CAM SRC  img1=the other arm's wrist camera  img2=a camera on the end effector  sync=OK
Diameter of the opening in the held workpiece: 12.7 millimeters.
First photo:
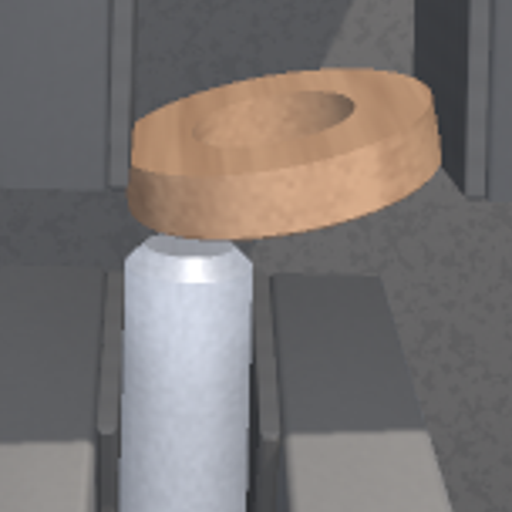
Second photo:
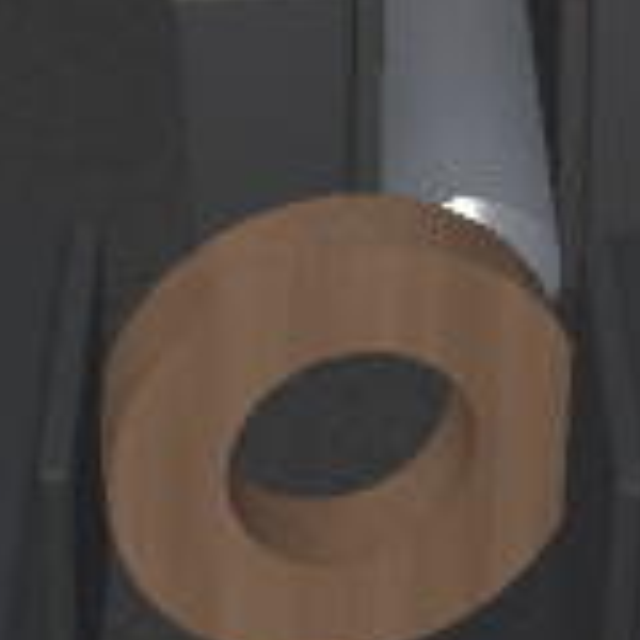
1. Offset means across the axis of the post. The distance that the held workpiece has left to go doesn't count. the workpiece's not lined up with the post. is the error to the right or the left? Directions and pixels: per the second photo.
to the left
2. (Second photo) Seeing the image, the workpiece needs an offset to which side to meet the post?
The right
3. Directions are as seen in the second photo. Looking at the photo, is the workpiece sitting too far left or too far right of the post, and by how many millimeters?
Too far left, 7.4 mm
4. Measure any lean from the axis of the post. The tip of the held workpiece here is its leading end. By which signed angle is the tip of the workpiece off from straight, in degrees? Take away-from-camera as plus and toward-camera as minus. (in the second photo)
+4°
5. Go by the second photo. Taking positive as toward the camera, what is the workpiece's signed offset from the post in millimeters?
-2.6 mm
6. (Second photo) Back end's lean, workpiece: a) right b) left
a
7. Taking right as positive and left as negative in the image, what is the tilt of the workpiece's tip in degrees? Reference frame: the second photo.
-12°
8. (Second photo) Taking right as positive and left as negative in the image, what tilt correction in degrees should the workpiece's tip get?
12°
